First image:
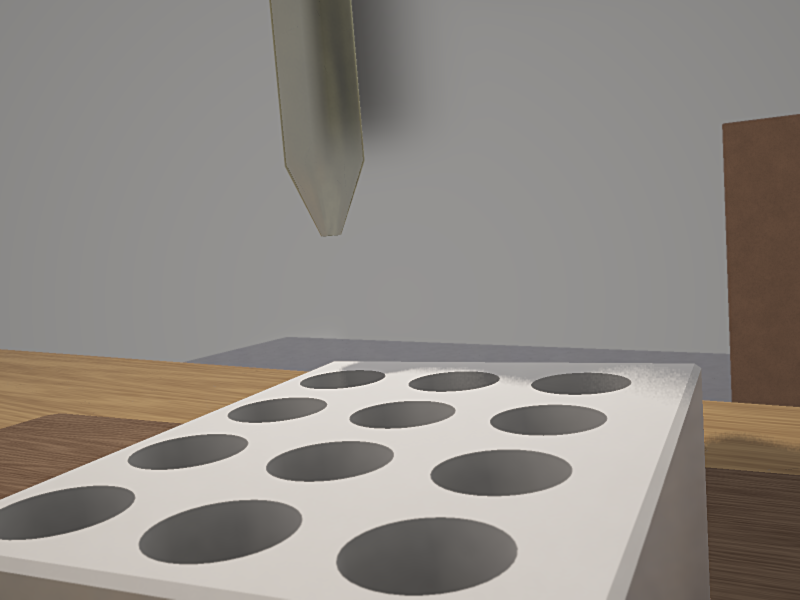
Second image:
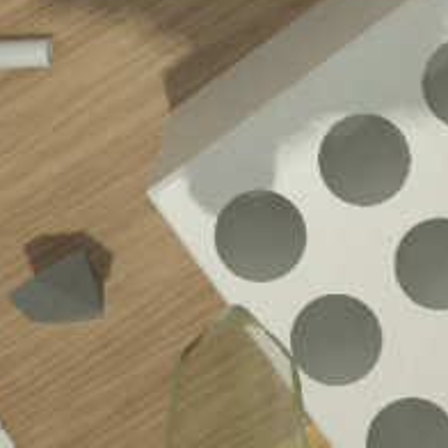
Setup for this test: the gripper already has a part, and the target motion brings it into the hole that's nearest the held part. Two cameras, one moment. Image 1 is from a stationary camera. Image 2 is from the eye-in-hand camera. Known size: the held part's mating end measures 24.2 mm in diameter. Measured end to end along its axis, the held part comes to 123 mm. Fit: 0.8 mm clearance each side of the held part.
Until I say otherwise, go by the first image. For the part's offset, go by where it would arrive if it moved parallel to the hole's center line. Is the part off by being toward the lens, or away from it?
Away from the lens, 7.6 mm.
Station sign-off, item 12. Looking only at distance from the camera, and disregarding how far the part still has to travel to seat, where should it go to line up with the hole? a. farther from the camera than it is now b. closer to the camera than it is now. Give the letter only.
b
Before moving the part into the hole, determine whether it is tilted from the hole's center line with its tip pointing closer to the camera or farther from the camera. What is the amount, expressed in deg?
closer, 0.1 degrees
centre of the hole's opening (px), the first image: (342, 379)
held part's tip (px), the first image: (331, 235)
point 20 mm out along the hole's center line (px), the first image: (337, 313)
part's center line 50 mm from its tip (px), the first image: (316, 67)
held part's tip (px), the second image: (236, 318)
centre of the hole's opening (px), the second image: (260, 236)
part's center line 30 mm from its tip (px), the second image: (236, 422)
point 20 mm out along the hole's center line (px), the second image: (263, 275)
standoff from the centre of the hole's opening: 43.1 mm
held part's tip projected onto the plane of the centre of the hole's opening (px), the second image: (236, 223)
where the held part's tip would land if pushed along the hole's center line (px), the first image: (343, 374)
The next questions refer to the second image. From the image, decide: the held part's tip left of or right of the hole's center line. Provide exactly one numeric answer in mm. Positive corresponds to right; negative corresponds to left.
-6.6
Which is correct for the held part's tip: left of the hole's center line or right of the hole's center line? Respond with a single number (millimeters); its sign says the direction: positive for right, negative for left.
-6.6
